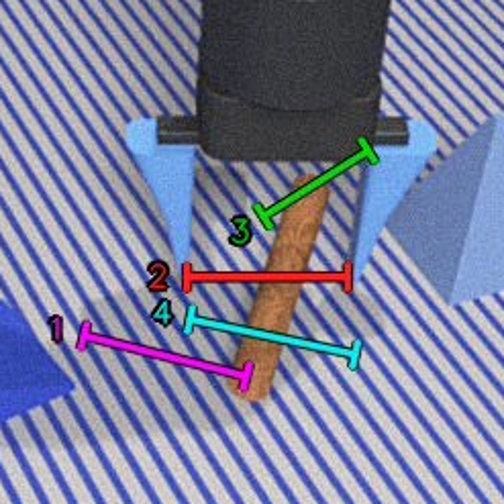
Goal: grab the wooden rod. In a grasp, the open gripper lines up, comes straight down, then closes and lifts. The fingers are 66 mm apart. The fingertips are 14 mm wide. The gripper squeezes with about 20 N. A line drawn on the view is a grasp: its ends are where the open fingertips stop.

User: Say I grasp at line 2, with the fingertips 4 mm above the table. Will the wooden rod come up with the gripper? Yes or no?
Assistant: Yes
